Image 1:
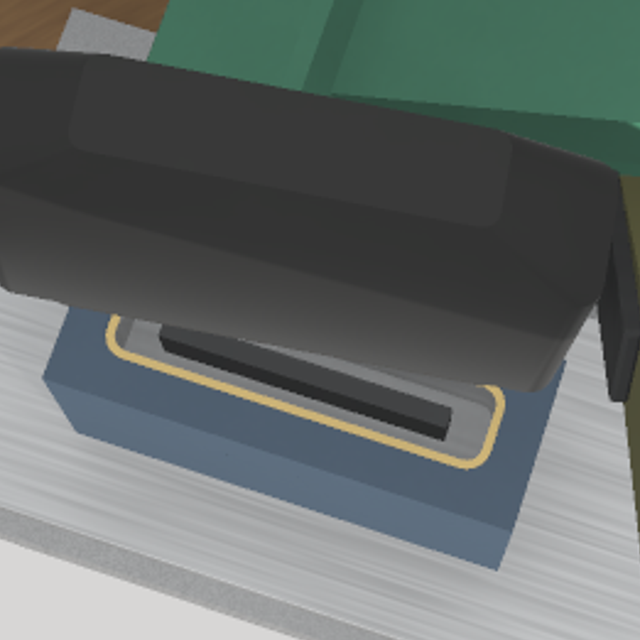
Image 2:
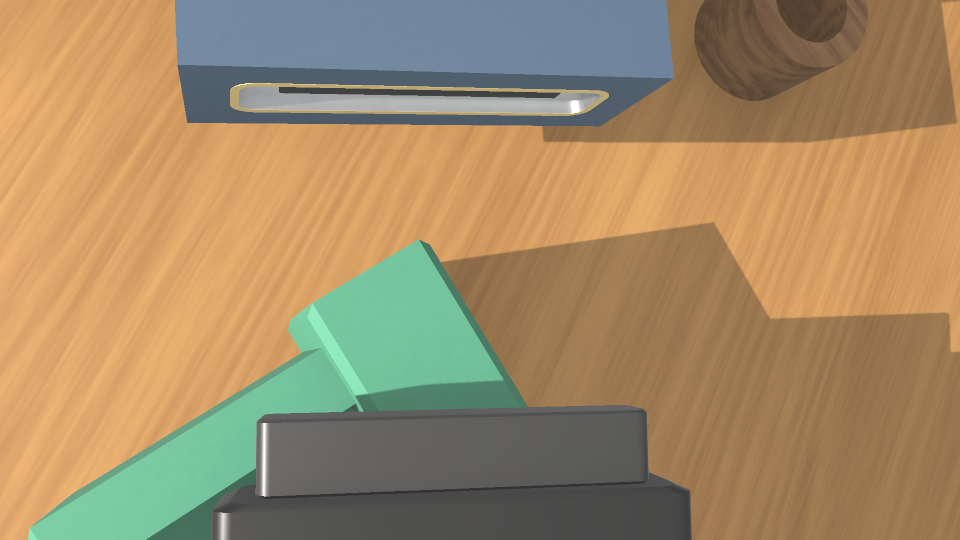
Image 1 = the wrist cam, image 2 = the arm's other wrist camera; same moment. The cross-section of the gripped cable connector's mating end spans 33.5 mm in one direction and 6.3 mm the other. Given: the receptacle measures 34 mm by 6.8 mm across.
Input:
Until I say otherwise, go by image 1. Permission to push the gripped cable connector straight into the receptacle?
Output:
Not yet. Tilt the gripped cable connector's back end 4 deg left, pivoting on its leading end. Turn it 8 deg clockwise, as seen from its back end. Move the gripped cable connector 0.8 mm right and 2.6 mm up in the image. Then slide it straight in.
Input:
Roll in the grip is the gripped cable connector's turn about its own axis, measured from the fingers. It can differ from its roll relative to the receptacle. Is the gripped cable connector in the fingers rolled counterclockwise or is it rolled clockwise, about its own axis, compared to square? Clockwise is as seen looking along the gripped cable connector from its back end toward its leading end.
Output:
Clockwise
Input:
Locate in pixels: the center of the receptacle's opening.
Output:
[304, 369]
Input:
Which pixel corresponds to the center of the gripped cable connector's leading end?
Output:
[280, 306]
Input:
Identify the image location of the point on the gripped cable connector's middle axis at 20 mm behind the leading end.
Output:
[286, 217]
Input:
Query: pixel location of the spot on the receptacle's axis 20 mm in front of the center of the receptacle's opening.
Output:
[296, 306]
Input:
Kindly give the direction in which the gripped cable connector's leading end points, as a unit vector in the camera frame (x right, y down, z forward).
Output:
[-0.05, 0.28, 0.96]
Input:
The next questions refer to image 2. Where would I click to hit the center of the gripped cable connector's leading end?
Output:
[455, 411]
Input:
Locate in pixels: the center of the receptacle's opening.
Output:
[426, 101]
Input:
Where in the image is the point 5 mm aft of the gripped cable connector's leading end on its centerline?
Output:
[456, 469]
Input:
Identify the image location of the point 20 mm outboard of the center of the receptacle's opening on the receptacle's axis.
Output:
[441, 313]
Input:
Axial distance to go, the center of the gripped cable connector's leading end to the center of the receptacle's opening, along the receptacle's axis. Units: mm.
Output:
28.8 mm
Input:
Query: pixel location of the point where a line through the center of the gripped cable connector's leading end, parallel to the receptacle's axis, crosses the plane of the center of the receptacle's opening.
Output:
[433, 92]
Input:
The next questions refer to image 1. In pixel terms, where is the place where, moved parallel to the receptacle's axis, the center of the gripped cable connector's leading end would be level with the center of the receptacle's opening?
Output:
[294, 397]
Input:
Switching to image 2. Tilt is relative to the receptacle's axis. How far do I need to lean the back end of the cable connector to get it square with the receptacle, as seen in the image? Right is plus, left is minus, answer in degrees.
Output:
3°
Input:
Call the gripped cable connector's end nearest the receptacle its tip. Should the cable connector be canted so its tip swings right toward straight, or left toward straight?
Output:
Left
